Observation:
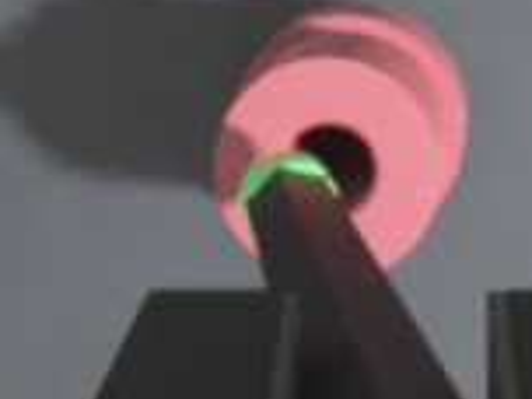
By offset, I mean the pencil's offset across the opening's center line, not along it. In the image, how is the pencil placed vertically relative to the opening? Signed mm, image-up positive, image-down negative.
-0.6 mm
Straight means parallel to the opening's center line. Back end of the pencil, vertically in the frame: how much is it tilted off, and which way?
4°, up
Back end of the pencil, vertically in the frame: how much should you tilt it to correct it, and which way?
4°, down
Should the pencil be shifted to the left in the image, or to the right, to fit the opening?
It should be shifted to the right.
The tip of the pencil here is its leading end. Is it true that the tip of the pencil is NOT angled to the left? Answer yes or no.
no
